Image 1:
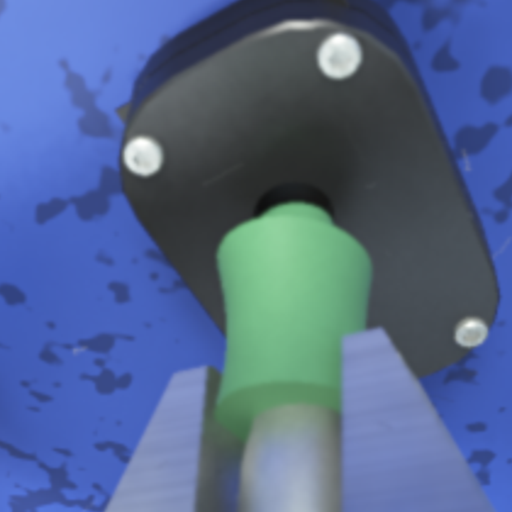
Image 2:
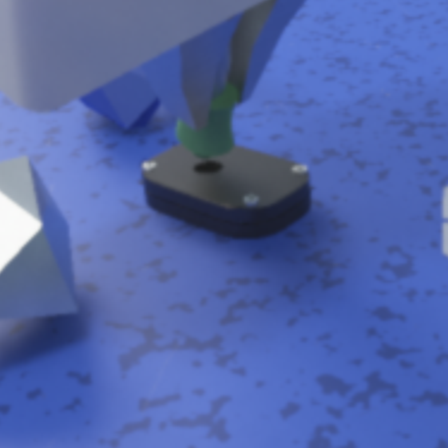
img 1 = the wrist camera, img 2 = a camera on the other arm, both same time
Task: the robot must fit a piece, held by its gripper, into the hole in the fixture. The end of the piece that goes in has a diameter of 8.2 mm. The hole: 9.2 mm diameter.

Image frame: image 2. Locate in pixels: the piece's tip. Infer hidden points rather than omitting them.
[204, 150]

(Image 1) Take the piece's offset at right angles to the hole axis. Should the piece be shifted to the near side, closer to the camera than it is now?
No

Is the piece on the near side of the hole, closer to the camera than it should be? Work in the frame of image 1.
Yes

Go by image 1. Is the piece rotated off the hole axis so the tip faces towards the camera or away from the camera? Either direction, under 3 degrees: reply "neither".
towards

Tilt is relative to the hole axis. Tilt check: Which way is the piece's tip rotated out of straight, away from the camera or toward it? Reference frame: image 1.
The tip is rotated 19.3° toward the camera.

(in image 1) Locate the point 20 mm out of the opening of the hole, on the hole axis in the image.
[298, 337]

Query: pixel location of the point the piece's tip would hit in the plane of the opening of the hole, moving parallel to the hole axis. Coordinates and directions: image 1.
[293, 201]

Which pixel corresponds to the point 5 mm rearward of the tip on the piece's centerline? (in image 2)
[205, 137]

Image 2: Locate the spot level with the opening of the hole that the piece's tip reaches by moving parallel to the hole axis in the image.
[205, 164]

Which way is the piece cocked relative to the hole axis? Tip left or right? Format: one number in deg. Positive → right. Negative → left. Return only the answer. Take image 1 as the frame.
1.0

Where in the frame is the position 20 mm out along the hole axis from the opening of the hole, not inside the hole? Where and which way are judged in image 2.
[202, 104]

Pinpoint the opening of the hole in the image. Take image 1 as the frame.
[293, 218]

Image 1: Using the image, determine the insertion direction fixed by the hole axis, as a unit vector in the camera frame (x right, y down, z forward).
[0.01, -0.75, 0.67]

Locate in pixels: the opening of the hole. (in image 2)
[208, 167]

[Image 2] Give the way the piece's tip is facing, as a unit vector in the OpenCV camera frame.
[-0.17, 0.78, 0.60]

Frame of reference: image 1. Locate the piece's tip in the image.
[294, 226]

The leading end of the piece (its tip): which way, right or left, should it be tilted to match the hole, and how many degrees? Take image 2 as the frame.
Right, 5.9°

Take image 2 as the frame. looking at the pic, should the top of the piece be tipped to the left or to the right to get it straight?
left
